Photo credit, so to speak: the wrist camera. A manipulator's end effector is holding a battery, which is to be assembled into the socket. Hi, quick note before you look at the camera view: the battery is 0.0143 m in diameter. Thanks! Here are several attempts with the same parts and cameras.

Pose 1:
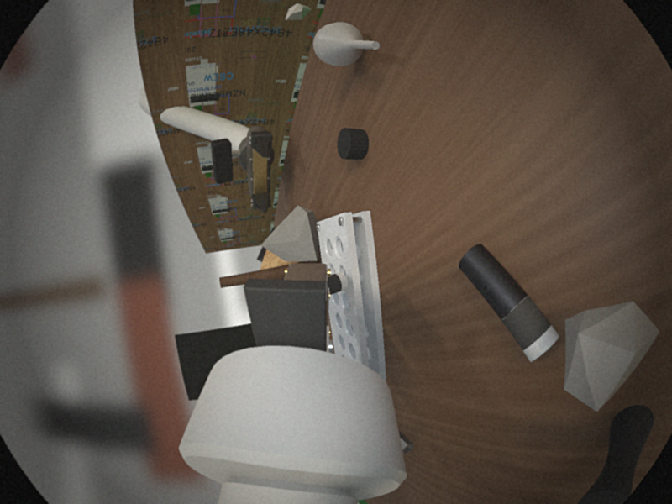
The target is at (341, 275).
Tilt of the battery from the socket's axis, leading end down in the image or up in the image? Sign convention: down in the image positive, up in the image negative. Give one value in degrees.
-4.0

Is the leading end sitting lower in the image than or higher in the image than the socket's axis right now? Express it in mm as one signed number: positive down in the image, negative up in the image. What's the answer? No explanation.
4.4

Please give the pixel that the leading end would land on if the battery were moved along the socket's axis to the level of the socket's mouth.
(346, 280)

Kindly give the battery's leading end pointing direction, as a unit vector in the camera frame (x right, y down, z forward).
[0.84, -0.18, 0.51]

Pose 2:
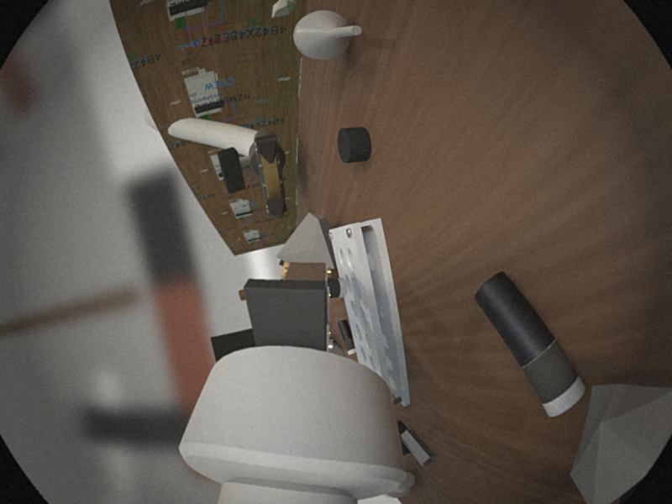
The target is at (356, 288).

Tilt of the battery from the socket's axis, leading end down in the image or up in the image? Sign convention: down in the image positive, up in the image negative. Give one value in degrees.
11.8

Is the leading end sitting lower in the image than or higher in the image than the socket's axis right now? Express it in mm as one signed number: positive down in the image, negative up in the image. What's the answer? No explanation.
-3.5

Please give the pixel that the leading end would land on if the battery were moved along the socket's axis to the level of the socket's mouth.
(354, 284)

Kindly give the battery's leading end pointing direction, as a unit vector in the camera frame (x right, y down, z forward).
[0.94, 0.00, 0.34]

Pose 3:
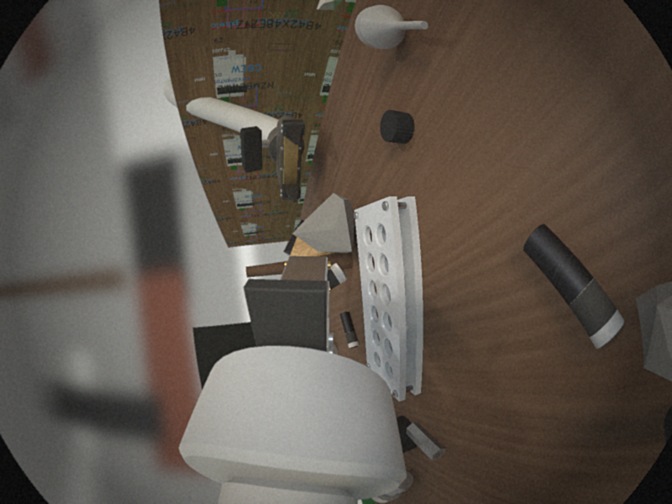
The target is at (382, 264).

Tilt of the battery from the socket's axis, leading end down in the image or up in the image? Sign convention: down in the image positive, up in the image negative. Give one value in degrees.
-24.4

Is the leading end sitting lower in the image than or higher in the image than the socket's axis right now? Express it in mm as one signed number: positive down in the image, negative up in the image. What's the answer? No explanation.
0.3

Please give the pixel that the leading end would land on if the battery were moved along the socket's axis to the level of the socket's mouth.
(379, 265)

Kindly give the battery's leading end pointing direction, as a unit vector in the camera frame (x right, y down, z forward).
[0.85, -0.53, 0.08]

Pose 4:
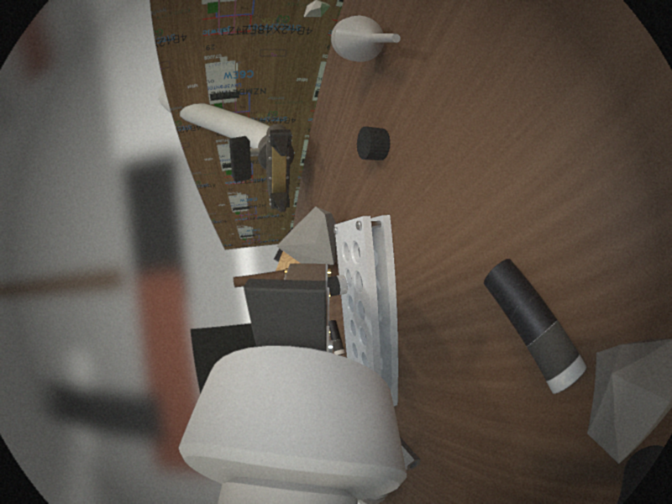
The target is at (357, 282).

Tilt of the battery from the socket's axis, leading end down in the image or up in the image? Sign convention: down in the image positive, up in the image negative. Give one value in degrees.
0.0

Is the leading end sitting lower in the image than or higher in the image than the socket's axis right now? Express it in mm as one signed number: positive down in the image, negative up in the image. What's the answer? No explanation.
0.0

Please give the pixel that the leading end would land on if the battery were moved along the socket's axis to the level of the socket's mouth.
(357, 282)

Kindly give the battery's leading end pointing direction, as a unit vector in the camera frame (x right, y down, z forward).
[0.95, -0.11, 0.29]

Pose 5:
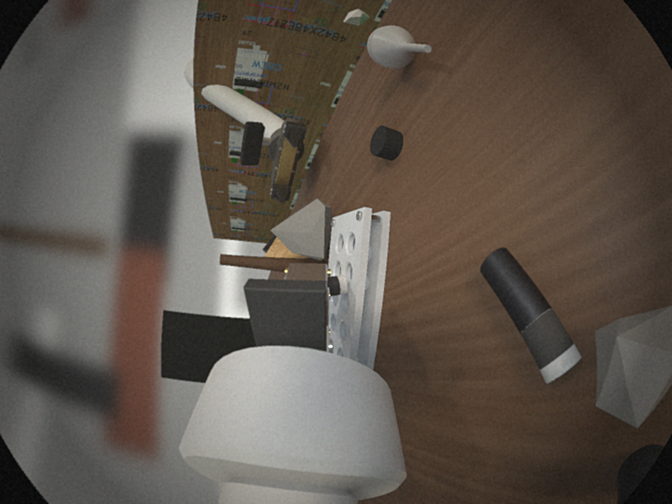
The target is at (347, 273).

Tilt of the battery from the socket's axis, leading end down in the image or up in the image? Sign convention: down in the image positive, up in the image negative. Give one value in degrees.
-10.9

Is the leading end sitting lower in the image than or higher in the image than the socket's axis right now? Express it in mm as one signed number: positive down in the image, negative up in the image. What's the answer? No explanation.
8.2

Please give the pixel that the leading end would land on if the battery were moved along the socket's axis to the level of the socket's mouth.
(347, 284)

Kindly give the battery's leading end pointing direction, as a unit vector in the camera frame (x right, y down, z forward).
[0.95, -0.11, 0.29]

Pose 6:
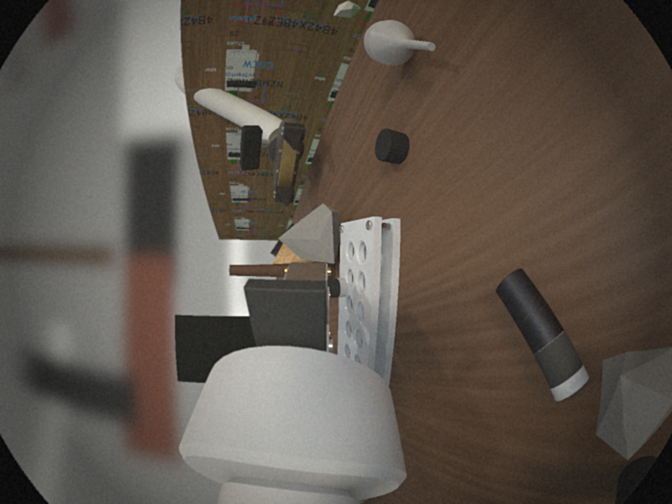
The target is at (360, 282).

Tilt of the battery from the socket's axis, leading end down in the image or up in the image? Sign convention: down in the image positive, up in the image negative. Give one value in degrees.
-0.9

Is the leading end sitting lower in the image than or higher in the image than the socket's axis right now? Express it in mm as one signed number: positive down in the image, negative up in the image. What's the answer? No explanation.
3.1

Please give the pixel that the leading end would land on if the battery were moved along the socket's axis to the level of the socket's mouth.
(357, 286)

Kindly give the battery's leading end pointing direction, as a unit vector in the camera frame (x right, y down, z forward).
[0.94, 0.00, 0.35]

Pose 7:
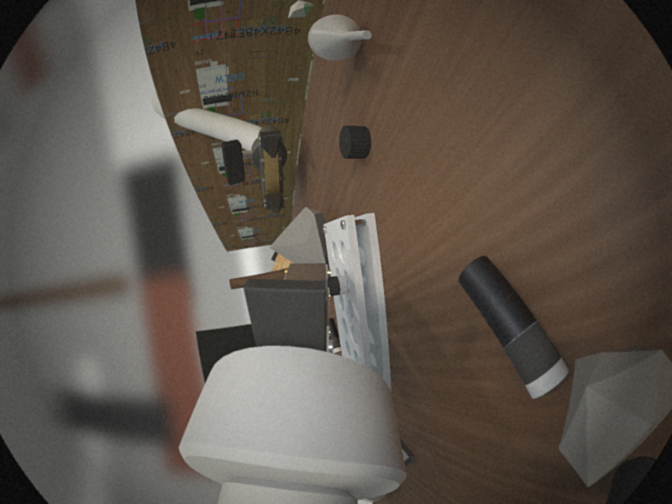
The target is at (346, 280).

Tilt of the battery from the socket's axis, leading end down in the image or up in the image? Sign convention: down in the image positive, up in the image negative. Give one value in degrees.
2.1

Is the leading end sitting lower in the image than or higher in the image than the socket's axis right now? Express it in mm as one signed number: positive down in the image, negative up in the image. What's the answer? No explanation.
2.3

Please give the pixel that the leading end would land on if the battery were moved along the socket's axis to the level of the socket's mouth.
(348, 283)

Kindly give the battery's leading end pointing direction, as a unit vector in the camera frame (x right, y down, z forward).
[0.95, -0.11, 0.29]

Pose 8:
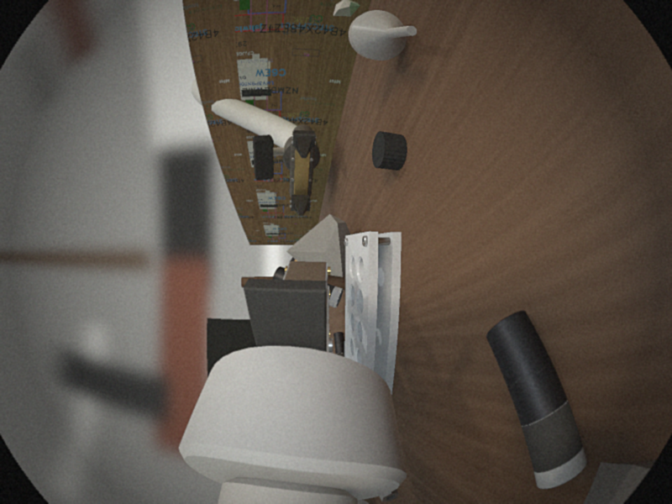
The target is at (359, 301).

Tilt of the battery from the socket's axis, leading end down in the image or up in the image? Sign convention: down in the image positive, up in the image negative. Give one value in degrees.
22.0

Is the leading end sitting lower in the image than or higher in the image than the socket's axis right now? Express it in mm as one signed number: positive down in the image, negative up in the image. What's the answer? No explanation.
-2.7

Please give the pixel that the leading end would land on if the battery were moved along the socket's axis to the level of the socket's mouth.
(357, 297)

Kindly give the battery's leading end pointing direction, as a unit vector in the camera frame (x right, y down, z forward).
[0.93, 0.31, -0.19]
